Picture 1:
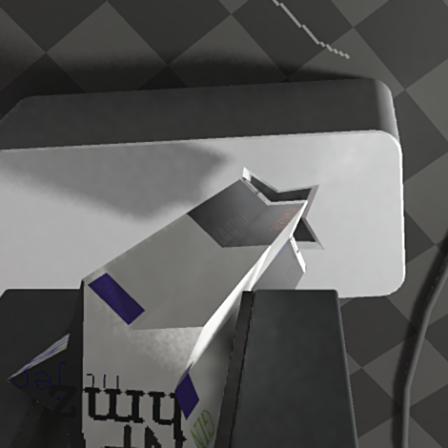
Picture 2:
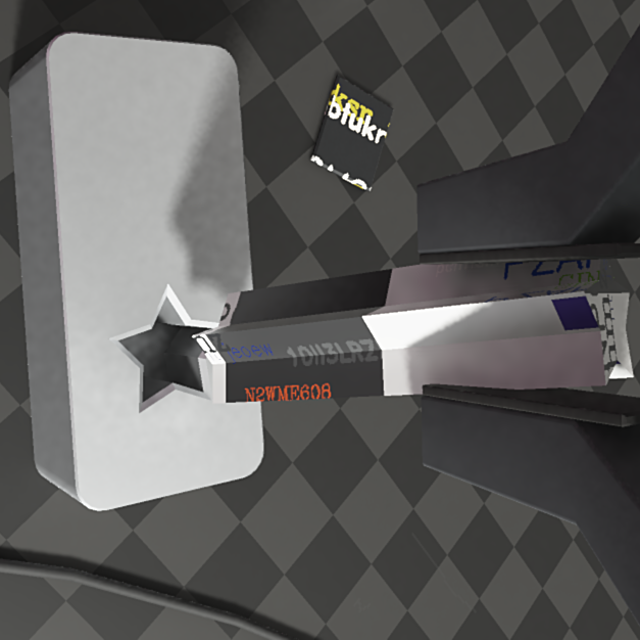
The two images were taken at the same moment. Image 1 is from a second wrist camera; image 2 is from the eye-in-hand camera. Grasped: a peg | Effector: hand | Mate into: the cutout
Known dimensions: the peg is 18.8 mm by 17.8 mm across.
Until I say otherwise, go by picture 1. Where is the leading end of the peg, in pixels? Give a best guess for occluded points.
(260, 232)

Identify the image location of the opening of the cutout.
(270, 220)

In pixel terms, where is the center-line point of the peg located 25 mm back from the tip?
(223, 271)

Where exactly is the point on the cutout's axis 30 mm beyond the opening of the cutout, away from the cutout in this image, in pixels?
(254, 327)

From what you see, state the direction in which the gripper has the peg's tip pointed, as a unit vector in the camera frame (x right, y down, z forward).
[0.09, -0.03, 1.00]

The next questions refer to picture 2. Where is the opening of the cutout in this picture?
(172, 352)

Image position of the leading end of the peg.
(232, 351)

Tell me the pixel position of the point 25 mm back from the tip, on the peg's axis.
(356, 340)

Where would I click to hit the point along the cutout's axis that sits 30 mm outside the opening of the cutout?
(256, 364)

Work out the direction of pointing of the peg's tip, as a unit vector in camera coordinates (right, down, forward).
[-0.80, 0.14, 0.58]

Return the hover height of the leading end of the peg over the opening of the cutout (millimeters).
12.4 mm

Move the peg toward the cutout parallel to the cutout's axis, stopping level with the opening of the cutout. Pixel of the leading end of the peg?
(200, 347)

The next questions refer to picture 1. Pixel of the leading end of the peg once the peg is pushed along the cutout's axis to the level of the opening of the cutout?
(266, 195)

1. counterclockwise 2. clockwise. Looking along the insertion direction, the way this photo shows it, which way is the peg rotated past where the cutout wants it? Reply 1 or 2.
2

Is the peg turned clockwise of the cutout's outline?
Yes.

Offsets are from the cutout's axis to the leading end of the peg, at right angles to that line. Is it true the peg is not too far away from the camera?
Yes

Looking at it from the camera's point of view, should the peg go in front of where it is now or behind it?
behind

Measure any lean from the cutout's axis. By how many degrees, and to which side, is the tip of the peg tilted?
9.3° to the right

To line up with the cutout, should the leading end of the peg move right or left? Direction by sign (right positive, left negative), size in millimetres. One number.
+1.4

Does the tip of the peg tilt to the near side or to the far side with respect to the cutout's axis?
far side

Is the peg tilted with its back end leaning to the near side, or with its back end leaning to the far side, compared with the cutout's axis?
near side
